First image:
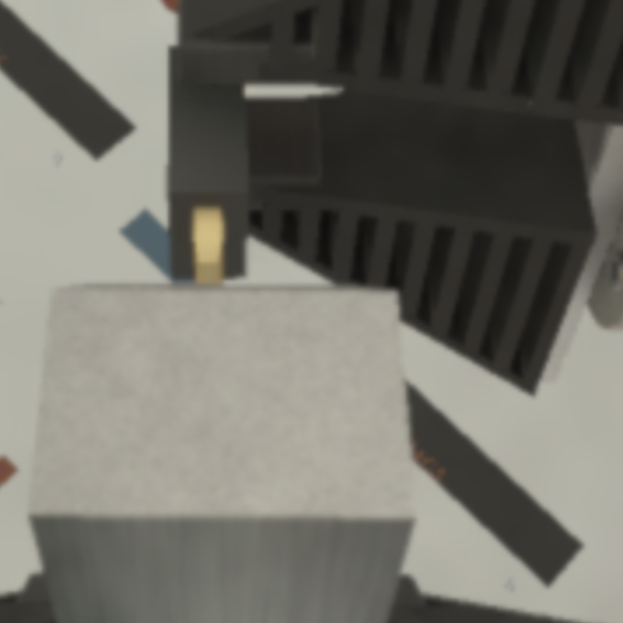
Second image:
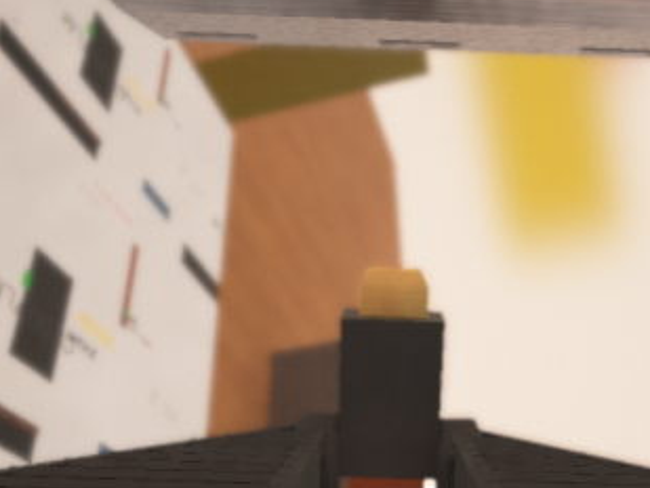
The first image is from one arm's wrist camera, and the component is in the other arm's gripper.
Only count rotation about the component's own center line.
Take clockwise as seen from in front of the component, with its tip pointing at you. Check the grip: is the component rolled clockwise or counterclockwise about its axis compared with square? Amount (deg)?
0 deg
